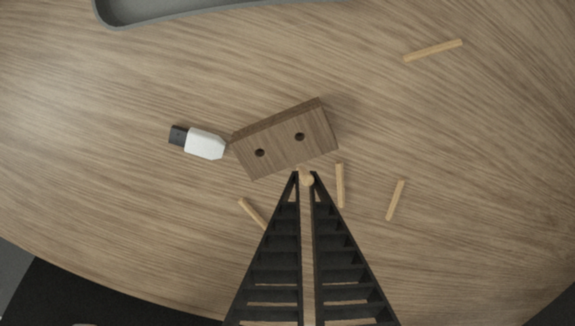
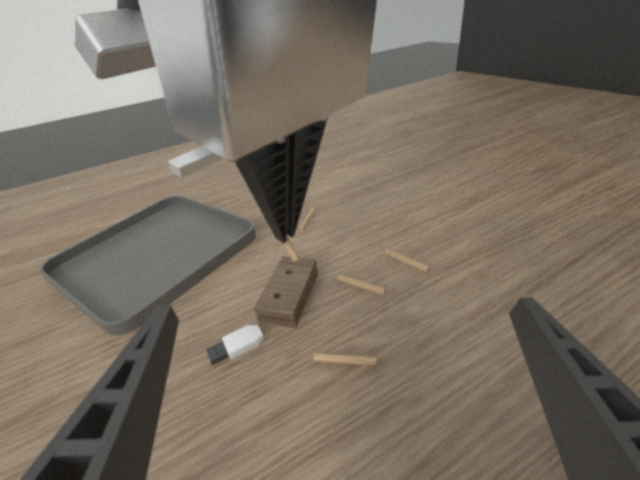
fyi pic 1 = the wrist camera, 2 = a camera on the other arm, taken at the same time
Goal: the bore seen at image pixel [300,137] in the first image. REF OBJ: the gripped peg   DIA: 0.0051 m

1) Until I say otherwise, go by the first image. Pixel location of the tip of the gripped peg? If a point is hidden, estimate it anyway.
(300, 170)
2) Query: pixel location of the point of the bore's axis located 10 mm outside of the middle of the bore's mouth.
(300, 146)
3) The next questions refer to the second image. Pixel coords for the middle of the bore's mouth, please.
(289, 271)
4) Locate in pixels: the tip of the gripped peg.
(296, 259)
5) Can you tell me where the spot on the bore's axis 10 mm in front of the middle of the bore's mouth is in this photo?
(287, 261)
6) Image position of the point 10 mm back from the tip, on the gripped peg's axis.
(290, 248)
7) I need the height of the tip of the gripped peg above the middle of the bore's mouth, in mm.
17.0 mm
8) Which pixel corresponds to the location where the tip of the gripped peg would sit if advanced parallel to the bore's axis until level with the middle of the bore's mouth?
(299, 277)
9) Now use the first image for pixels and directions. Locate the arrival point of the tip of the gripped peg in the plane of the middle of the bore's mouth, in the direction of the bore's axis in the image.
(299, 153)
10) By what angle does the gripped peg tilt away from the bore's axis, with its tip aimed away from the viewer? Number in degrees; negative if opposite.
29
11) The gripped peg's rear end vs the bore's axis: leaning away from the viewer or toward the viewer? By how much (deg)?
toward, 29°
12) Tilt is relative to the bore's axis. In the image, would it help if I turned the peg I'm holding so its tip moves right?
Yes
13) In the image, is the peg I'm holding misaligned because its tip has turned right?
No
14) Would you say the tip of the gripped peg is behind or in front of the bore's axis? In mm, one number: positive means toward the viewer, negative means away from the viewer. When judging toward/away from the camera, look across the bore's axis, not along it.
-11.0
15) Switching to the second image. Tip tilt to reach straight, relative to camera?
24° away from the camera.
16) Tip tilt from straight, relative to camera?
24° toward the camera.
